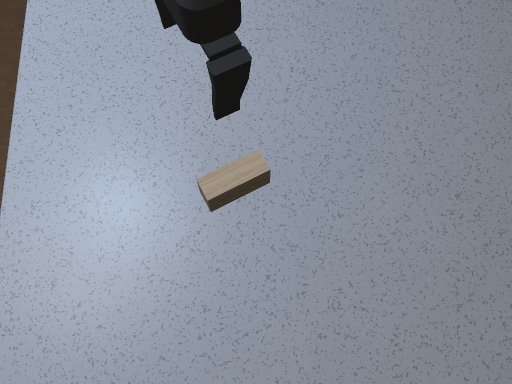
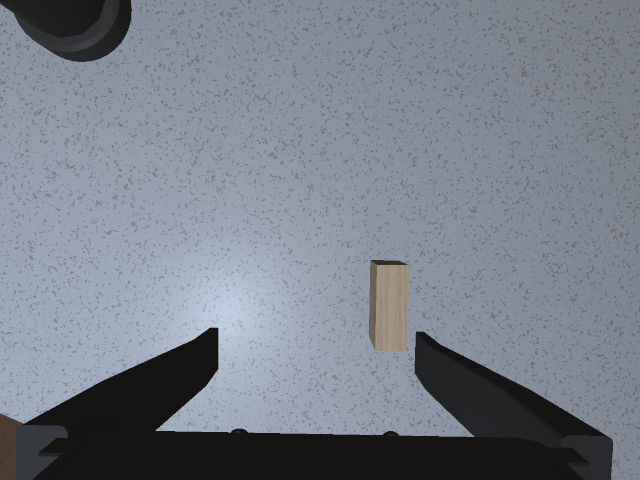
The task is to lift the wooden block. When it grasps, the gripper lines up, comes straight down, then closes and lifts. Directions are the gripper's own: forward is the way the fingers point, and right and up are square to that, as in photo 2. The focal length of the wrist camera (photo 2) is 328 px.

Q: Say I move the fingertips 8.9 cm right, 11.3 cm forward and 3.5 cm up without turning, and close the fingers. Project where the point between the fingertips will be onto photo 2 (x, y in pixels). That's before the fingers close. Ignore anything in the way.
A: [425, 259]

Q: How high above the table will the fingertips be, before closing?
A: 2.2 cm

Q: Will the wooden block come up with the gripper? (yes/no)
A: no
